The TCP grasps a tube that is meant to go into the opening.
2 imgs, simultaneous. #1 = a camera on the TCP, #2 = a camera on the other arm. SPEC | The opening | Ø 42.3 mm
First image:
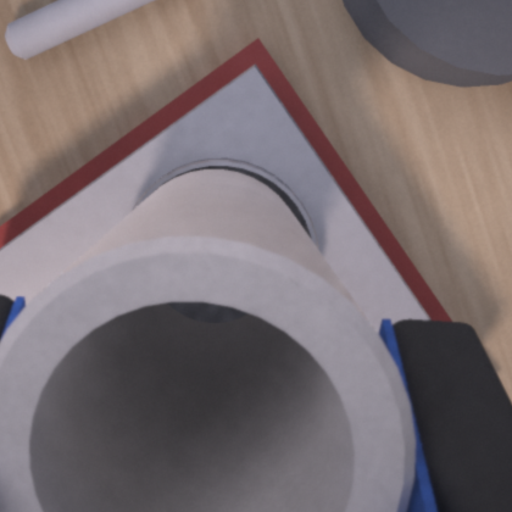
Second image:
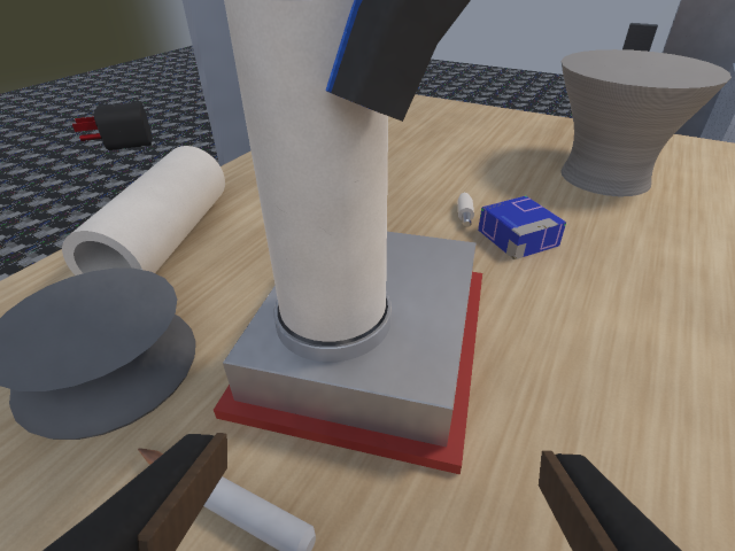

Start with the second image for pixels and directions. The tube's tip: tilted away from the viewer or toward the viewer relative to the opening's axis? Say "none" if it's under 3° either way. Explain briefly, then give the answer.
If it were straight, the tube would be seen about 49° from end-on
It's seen about 49° from end-on
Its tail end leans 49 - 49 = 0°
=> none

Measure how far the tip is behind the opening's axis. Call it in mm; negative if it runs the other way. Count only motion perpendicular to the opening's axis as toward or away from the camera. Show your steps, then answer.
Tip at (333, 303), opening at (332, 305)
Gap along the axis ≈ 1.9 mm
Pushed straight in, it lands at (333, 307)
Its miss has a component of 2.0 px toward the viewer
Scale that way ≈ 1.73 px/mm
Offset = 2.0 / 1.73 = 1.2 mm
=> -1.2
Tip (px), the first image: (213, 259)
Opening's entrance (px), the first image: (218, 260)
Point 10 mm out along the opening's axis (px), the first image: (217, 268)
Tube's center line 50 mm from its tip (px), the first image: (206, 315)
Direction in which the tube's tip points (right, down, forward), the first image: [0.08, -0.15, 0.98]
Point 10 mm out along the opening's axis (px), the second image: (331, 284)
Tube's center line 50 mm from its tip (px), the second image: (323, 182)
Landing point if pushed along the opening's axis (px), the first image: (213, 257)

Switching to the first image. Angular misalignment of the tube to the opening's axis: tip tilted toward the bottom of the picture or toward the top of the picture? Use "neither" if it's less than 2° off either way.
neither

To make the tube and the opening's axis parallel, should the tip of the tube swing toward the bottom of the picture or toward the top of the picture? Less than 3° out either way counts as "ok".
ok
